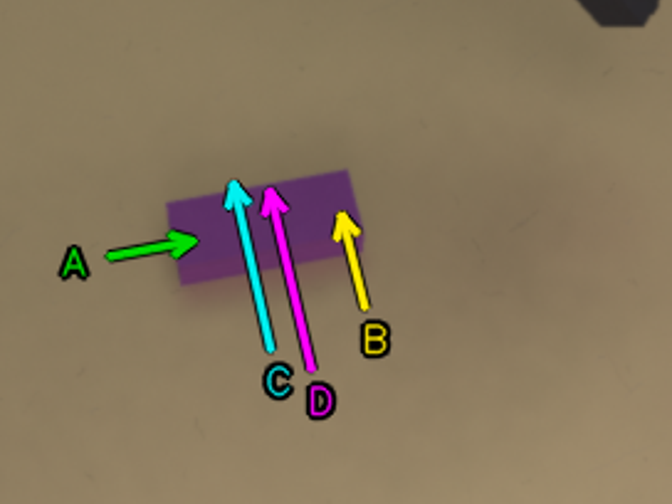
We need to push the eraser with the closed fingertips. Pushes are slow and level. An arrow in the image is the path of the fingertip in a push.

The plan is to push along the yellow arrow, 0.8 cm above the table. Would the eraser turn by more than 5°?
Yes
